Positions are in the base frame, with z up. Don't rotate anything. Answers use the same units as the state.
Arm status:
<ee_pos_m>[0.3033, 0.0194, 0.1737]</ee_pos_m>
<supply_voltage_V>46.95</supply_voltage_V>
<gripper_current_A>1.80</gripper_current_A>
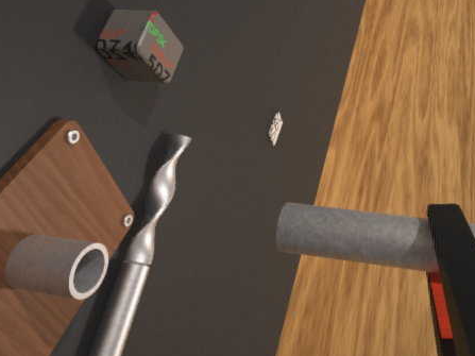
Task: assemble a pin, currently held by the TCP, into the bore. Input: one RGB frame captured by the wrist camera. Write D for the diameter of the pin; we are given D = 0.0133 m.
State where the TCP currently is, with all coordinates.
[0.3033, 0.0194, 0.1737]
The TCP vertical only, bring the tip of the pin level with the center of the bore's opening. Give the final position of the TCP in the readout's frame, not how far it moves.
[0.3033, 0.0194, 0.1052]
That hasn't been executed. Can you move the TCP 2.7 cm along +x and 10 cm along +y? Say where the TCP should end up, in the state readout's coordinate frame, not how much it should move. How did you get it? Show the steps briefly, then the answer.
Now at [0.3033, 0.0194, 0.1737]
Move by [0.0270, 0.1000, 0.0000]
x: 0.3033 + 0.0270 = 0.3303
y: 0.0194 + 0.1000 = 0.1194
z: 0.1737 + 0.0000 = 0.1737
Answer: [0.3303, 0.1194, 0.1737]
